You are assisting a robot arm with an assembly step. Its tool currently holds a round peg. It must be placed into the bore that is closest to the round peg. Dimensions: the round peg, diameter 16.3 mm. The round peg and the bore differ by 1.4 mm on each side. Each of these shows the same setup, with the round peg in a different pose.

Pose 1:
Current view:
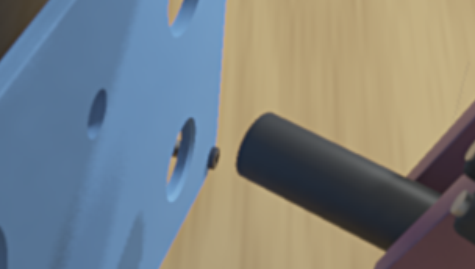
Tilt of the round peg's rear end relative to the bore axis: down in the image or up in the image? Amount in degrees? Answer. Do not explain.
12 deg down
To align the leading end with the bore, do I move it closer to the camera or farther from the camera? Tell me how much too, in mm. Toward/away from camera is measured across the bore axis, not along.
14 mm farther
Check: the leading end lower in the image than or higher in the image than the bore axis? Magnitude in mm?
8 mm higher
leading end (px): (257,144)

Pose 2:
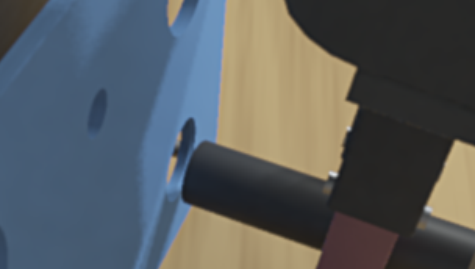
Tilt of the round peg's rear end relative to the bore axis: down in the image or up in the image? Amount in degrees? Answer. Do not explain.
4 deg down
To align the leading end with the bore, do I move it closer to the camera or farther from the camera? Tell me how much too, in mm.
2 mm closer
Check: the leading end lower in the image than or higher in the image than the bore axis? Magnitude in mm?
2 mm lower
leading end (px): (196,172)

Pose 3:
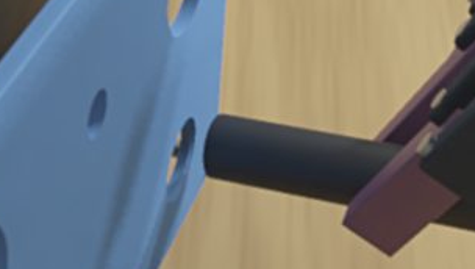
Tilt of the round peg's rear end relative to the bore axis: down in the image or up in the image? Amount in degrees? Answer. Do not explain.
3 deg up
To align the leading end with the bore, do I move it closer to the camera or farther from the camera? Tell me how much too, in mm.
6 mm closer
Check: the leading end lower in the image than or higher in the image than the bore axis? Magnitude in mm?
5 mm higher
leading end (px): (216,146)

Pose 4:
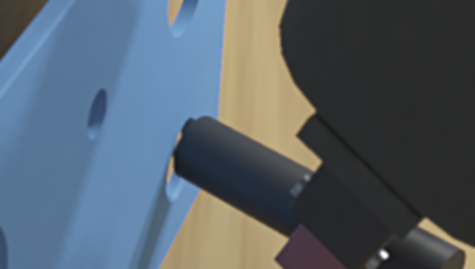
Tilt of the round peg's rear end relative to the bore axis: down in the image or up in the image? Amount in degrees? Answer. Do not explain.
13 deg down
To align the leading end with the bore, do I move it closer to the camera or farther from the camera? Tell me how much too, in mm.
3 mm farther
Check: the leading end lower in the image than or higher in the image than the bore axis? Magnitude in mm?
4 mm higher
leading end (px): (194,146)

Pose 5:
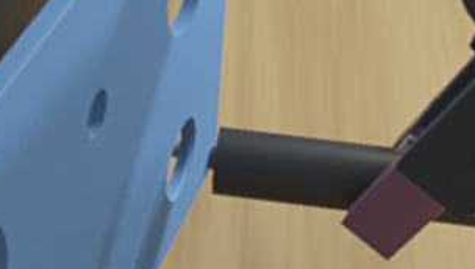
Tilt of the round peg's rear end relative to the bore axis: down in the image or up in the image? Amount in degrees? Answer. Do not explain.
7 deg up
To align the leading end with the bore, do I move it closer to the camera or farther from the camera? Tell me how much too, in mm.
4 mm farther
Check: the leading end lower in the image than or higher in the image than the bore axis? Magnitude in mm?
2 mm higher
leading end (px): (216,160)

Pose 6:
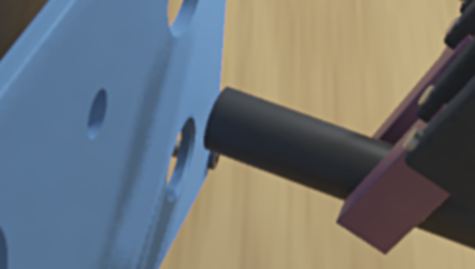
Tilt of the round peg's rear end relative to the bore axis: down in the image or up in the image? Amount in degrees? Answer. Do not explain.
6 deg down
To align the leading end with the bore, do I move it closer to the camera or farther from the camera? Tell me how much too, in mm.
2 mm closer
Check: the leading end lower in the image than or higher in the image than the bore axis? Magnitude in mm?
12 mm higher
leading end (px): (217,118)

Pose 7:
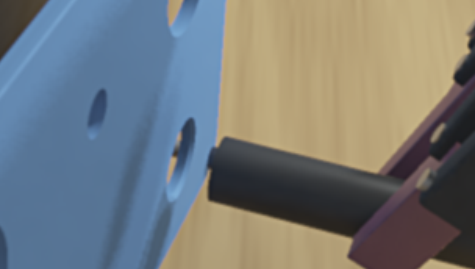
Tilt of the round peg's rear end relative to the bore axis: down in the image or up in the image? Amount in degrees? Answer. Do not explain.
0 deg
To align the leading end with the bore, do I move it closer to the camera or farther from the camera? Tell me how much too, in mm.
0 mm
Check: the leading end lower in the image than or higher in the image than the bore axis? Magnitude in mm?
0 mm
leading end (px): (217,168)

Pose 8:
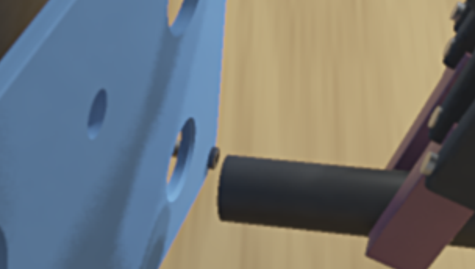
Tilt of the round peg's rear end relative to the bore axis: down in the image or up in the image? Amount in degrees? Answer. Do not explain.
8 deg up
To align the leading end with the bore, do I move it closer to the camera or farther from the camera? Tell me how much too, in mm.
1 mm closer
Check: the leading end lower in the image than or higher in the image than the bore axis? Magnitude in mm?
4 mm lower
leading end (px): (225,188)
